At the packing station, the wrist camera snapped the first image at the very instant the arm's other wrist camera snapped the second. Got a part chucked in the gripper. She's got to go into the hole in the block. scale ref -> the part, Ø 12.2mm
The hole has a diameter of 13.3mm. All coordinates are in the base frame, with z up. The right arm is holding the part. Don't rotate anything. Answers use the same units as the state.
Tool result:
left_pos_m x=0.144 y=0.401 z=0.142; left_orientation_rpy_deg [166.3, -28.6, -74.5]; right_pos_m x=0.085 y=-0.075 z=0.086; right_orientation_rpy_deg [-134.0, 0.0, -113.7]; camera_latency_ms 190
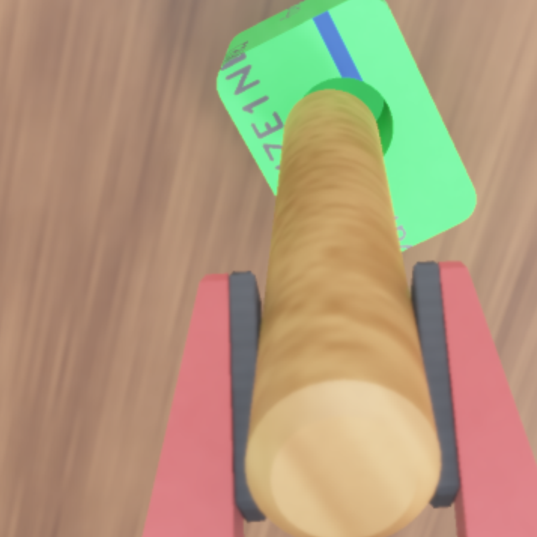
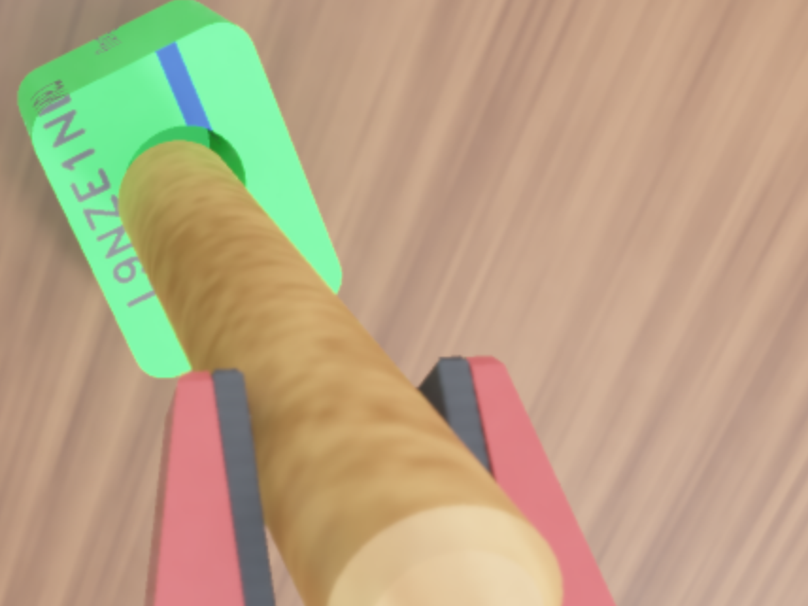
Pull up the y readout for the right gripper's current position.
-0.075
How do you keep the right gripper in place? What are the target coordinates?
x=0.085 y=-0.075 z=0.086
